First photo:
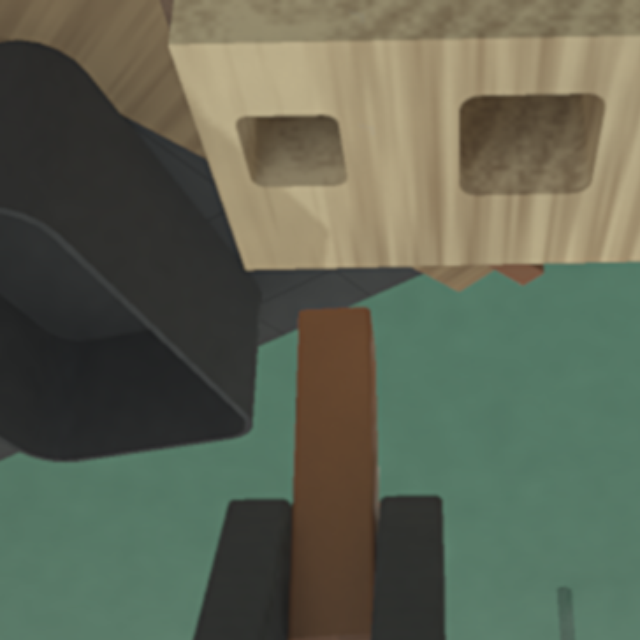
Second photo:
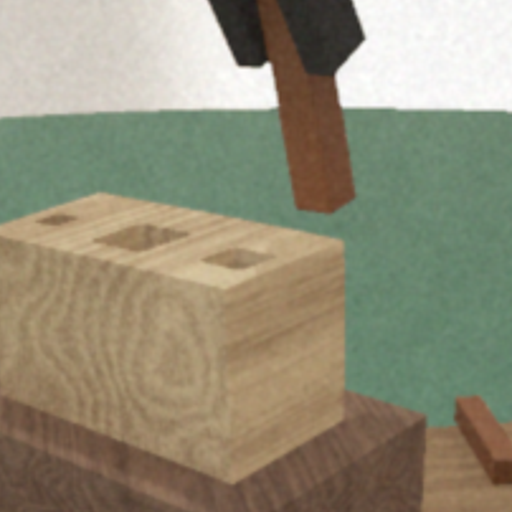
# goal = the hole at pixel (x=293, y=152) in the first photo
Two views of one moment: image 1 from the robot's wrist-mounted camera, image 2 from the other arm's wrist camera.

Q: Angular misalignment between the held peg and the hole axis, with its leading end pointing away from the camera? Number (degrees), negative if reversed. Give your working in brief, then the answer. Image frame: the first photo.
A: If it were straight, the held peg would be seen about 58° from end-on
It's seen about 48° from end-on
Its back end leans 58 - 48 = 10° toward the camera, so its leading end points away from the camera
Answer: 10
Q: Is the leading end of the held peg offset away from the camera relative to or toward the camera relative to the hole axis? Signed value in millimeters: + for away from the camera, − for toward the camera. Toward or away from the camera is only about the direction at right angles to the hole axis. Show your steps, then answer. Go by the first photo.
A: The first photo: leading end at (338, 329), hole at (293, 152)
The second photo: leading end at (326, 204), hole at (237, 258)
Let g be the gap along the axis, d the offset away from the first photo's camera, and s the offset to the right in the first photo
s ≈ 7.7 mm
In the first photo it looks 27.6 mm out along the axis: 0.74 g + 0.67 d - 0.03 s = 27.6
In the second photo it looks 23.2 mm across the axis (right is positive): 0.77 d - 0.64 s = 23.2
Solving: g = 4.5 mm, d = 36.5 mm
Answer: 36.5
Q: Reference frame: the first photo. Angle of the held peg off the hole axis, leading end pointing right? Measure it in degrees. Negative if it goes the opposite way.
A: -1
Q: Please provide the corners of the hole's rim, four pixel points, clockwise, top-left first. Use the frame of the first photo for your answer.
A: (232, 116), (337, 114), (348, 185), (253, 187)
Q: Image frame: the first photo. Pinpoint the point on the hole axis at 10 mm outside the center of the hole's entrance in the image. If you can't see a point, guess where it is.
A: (290, 212)
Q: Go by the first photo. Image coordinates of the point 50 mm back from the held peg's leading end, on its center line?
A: (337, 597)
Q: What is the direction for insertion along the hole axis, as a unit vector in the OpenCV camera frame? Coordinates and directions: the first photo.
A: [-0.02, -0.92, 0.40]
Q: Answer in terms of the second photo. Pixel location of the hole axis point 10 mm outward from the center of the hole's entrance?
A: (235, 217)
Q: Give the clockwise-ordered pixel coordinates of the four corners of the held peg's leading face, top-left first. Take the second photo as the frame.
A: (297, 209), (321, 195), (354, 199), (330, 214)
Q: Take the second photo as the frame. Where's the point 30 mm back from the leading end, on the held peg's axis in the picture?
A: (307, 93)
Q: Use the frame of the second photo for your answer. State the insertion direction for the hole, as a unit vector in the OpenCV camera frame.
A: [0.08, 0.86, 0.50]
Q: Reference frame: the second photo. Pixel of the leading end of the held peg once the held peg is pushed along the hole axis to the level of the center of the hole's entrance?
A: (326, 221)
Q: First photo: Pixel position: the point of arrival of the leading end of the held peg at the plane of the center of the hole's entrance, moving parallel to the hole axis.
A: (338, 307)
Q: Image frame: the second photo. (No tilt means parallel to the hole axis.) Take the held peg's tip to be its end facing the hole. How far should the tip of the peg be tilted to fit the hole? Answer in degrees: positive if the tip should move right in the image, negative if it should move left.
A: -8°
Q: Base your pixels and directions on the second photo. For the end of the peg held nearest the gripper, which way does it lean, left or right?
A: left
